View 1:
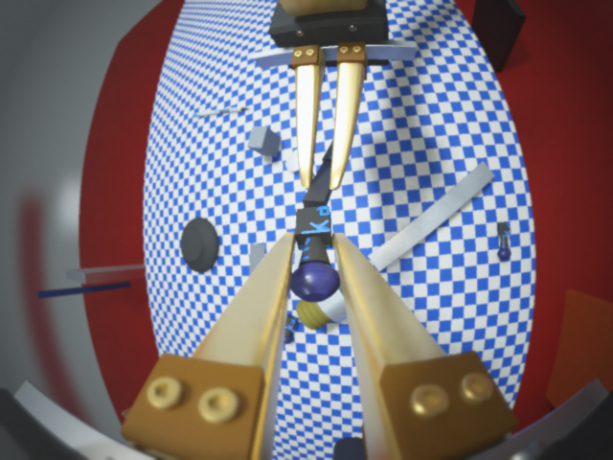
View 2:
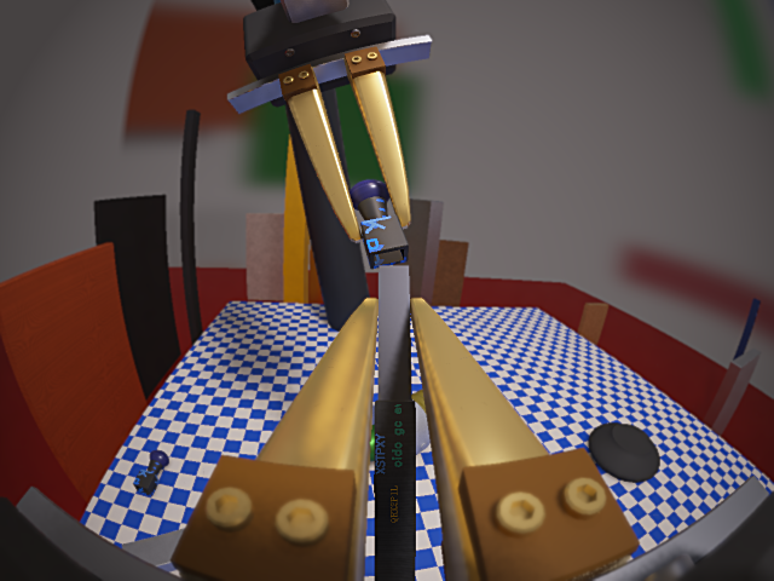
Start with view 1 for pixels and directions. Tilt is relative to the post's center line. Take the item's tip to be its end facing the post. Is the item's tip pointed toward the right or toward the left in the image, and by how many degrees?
Toward the left, 16°
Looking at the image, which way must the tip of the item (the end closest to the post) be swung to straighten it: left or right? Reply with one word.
right
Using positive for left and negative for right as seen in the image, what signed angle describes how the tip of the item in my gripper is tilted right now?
16°
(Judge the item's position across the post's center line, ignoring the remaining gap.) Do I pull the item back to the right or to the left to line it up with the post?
left
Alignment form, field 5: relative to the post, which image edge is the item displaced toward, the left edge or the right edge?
Right edge
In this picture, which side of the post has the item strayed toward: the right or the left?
It has strayed toward the right.
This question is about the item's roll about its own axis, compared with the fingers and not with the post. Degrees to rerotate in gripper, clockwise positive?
+8°
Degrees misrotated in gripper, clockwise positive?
-8°
